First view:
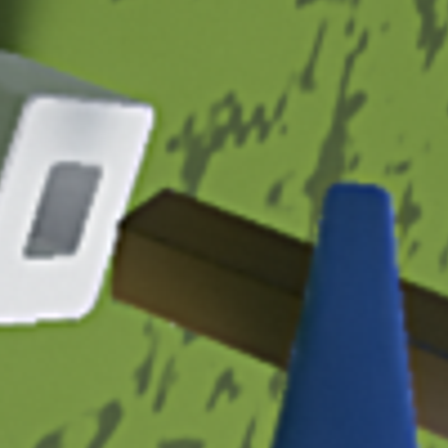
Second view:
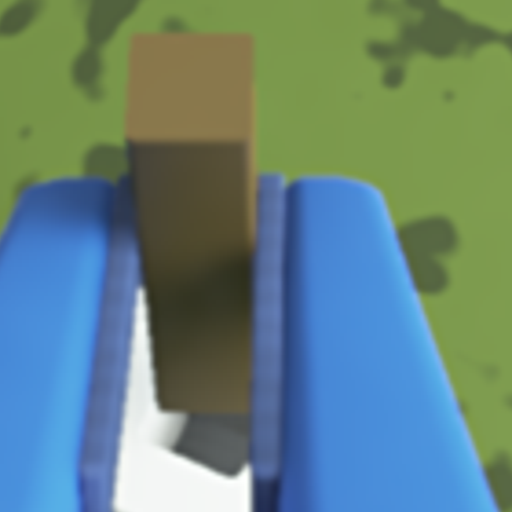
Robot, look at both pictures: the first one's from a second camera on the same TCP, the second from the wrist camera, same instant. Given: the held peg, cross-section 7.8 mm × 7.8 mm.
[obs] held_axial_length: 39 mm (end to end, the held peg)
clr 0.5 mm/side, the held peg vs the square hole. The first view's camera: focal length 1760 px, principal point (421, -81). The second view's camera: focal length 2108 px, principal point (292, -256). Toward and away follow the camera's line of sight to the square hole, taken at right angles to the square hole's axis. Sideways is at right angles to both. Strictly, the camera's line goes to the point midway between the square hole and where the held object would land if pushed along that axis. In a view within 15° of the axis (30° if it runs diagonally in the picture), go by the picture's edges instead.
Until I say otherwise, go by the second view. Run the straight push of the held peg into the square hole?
Not yet. Roll the held peg 25 degrees clockwise, as seen from its tail end. Then slide it straight in.
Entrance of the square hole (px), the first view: (64, 210)
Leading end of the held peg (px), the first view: (139, 241)
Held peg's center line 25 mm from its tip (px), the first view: (391, 343)
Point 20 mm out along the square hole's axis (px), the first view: (253, 289)
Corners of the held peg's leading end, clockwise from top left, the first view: (114, 220), (168, 184), (163, 261), (109, 300)
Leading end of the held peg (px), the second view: (208, 363)
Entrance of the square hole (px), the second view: (211, 410)
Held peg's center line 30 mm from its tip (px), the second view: (194, 158)
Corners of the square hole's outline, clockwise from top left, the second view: (185, 339), (286, 384), (238, 484), (134, 437)
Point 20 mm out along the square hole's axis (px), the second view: (205, 291)
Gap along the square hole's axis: 8.2 mm
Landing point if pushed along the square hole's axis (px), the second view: (211, 410)
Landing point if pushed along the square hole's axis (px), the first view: (64, 210)
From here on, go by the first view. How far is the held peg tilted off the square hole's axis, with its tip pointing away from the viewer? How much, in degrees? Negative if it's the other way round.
0
